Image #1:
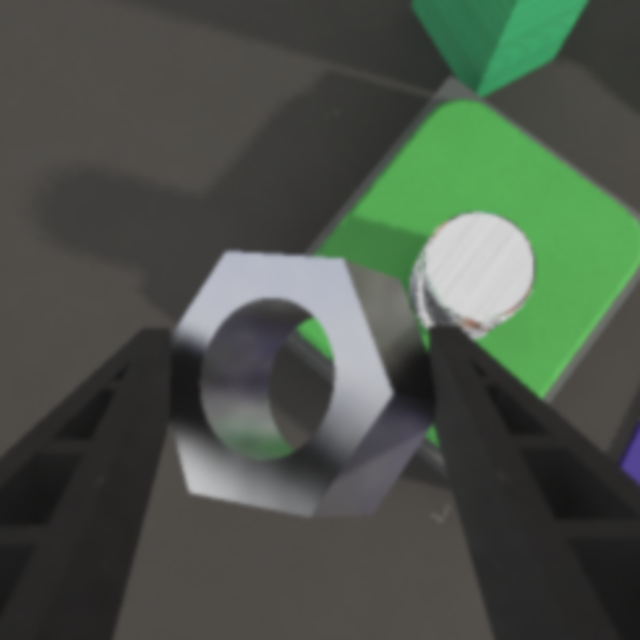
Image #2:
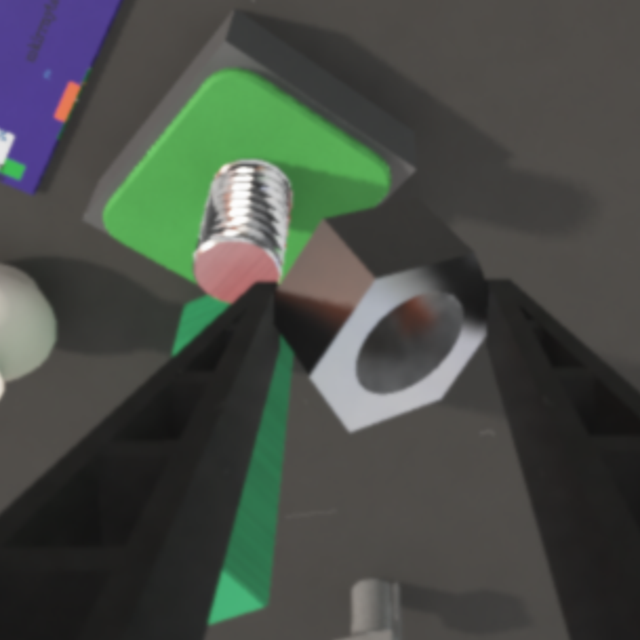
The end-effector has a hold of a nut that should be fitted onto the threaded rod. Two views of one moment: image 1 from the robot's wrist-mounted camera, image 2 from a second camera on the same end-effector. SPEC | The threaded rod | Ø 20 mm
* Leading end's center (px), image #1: [329, 387]
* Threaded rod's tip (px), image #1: [481, 264]
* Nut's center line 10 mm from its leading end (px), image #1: [293, 381]
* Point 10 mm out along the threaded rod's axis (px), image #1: [490, 252]
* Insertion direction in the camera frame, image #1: [0.00, 0.28, 0.96]
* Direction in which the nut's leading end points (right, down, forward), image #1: [0.51, 0.25, 0.82]
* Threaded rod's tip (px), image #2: [236, 273]
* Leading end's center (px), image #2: [358, 282]
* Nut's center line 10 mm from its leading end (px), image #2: [388, 317]
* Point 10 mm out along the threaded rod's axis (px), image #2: [230, 305]
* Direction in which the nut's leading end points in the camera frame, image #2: [-0.51, -0.48, 0.71]
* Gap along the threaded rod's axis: 28 mm
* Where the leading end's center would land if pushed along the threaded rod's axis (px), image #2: [360, 186]
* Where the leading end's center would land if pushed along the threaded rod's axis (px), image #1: [325, 401]

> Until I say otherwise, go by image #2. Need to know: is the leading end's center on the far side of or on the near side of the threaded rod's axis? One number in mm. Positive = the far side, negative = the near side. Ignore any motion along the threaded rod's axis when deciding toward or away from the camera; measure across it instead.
-27

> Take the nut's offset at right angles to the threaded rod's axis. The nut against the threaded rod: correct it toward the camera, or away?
away

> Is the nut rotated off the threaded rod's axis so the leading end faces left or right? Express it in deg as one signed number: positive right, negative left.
-30

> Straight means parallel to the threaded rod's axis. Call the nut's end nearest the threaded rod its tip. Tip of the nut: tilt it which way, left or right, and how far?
30° to the right

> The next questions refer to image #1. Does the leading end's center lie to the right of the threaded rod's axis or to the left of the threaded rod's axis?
Left

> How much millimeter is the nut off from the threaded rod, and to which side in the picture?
27 mm to the left

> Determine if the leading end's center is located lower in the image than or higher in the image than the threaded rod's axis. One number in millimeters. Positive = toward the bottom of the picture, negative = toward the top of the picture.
23
